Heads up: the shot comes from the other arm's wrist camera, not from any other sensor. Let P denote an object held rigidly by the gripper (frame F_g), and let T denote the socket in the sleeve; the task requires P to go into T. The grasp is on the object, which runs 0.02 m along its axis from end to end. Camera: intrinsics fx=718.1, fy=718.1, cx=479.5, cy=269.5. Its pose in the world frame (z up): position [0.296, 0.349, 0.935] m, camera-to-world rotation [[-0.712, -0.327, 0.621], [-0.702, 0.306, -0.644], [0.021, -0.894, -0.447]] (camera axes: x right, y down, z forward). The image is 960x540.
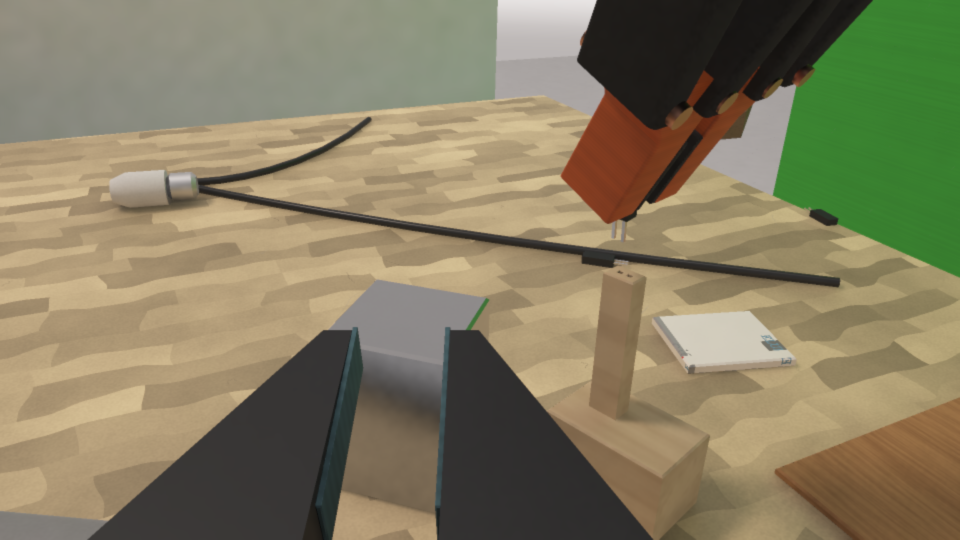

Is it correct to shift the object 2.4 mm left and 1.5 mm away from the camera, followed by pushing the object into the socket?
No. That move goes the wrong way. Tilt the object's back end 5 degrees away from the camera, pivoting on its lower end. Shift the object 2.4 mm right and 1.5 mm away from the camera. Then slide it straight in.
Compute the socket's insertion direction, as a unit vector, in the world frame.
[0.00, 0.00, -1.00]
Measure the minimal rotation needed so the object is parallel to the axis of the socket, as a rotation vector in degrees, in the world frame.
[5, 1, 0]
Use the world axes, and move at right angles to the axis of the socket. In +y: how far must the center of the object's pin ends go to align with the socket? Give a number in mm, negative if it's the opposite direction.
-2.6
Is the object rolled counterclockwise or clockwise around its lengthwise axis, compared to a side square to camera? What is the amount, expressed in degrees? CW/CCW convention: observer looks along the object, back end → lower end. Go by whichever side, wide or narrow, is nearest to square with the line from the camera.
Hard to tell from this view: probably between 40 degrees clockwise and 9 degrees clockwise. A closer look or another angle would help.
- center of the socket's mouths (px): (625,273)
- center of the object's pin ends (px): (618,239)
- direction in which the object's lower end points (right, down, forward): [0.03, 0.85, 0.52]
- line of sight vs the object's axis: 61 degrees
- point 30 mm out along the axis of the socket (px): (640,147)
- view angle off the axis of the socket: 64 degrees
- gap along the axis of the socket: 9.0 mm
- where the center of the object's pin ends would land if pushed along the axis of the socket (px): (614,275)
